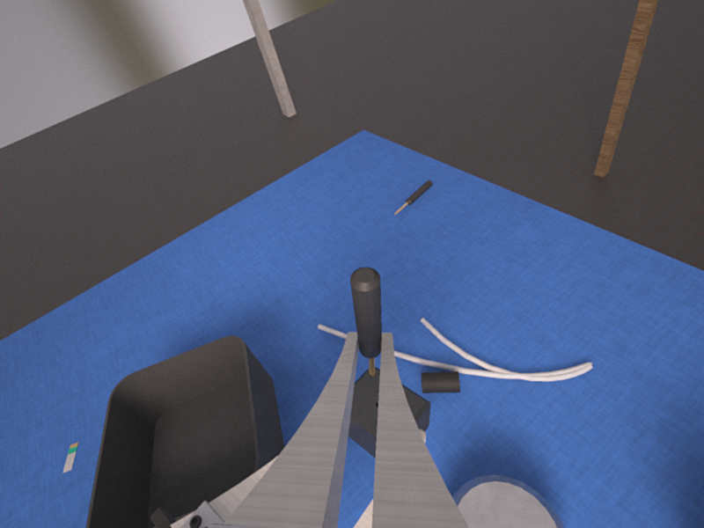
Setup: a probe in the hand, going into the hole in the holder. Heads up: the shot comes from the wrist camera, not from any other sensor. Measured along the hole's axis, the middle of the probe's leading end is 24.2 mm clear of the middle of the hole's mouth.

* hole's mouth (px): x=379, y=404
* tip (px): x=372, y=376
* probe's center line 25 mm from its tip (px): x=371, y=354
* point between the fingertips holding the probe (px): x=370, y=338
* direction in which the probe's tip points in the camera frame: [0.07, 0.62, 0.78]
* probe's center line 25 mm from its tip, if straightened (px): x=370, y=343
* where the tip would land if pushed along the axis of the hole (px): x=374, y=403
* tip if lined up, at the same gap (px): x=377, y=377

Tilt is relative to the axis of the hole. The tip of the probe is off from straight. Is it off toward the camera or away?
away

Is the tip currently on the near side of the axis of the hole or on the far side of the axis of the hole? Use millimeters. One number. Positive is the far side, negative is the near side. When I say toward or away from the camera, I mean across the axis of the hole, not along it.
1

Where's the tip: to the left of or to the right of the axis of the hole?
left

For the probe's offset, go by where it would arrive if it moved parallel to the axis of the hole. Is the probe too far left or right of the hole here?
left
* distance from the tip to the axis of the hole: 2 mm
